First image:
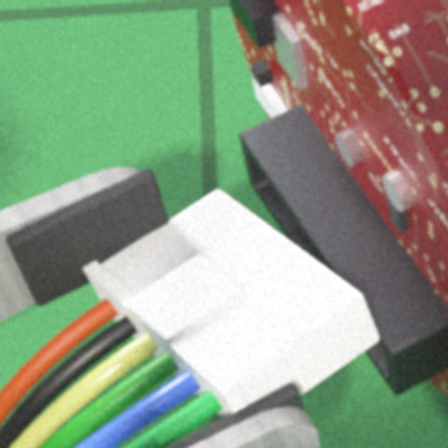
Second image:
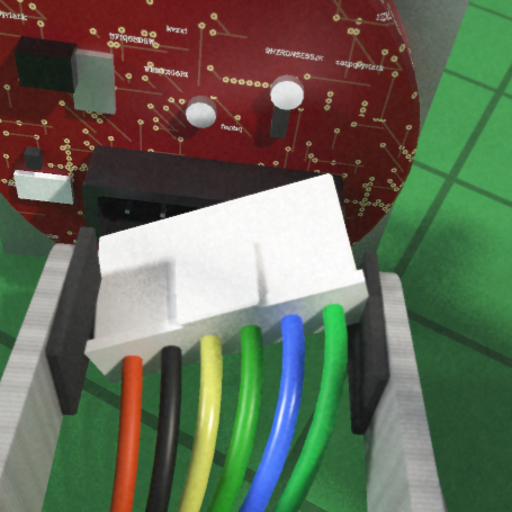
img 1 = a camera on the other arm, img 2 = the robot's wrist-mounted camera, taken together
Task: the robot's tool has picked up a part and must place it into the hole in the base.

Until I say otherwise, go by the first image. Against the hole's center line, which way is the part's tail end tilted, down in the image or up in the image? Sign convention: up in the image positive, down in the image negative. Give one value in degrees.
-6
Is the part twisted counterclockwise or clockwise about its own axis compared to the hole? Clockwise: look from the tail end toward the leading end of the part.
counterclockwise
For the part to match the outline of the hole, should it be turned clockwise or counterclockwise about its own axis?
clockwise
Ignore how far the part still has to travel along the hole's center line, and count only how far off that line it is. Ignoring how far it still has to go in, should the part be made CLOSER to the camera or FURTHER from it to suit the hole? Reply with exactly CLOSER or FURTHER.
FURTHER
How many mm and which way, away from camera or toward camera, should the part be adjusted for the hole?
4.5 mm away from the camera.
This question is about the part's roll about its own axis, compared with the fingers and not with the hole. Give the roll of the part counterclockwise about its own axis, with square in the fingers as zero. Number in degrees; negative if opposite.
+21
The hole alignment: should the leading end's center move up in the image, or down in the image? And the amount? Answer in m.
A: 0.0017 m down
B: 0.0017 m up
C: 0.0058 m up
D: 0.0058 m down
A
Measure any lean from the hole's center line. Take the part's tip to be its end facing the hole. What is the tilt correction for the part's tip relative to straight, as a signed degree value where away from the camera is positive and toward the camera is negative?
-4°
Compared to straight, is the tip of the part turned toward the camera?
No
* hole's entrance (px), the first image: (317, 264)
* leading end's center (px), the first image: (296, 261)
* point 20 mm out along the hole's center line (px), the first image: (193, 327)
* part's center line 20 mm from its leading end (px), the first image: (179, 339)
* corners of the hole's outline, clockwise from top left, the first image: (246, 150), (385, 349), (388, 380), (254, 185)
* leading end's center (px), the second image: (220, 222)
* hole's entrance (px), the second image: (214, 228)
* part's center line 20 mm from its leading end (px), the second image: (229, 319)
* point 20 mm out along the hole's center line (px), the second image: (204, 320)
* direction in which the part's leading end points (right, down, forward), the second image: [-0.12, -0.78, 0.62]
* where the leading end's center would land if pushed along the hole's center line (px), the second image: (221, 208)
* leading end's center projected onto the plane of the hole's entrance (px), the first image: (317, 250)
